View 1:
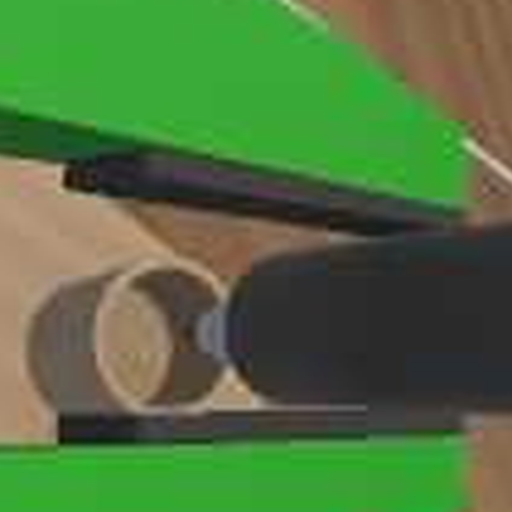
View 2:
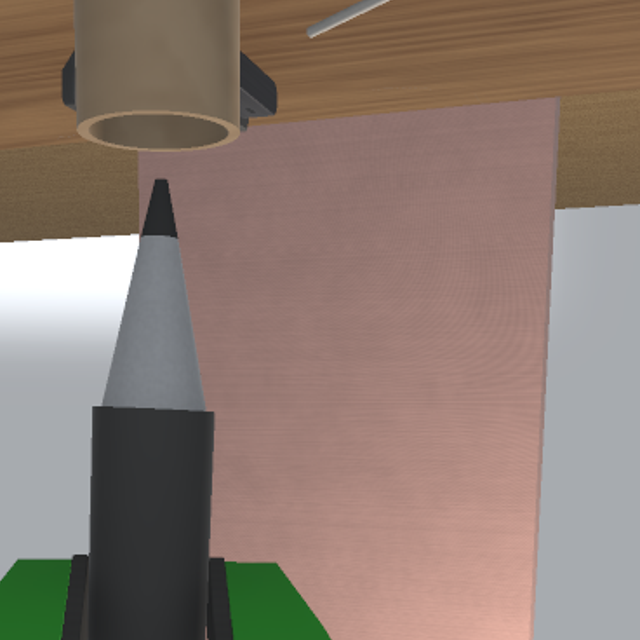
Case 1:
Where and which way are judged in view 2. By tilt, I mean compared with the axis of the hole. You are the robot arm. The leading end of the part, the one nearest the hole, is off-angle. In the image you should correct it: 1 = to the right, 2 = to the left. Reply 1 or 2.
2

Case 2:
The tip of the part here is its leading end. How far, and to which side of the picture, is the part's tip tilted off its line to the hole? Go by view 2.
2° to the right

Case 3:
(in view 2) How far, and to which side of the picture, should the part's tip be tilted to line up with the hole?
2° to the left
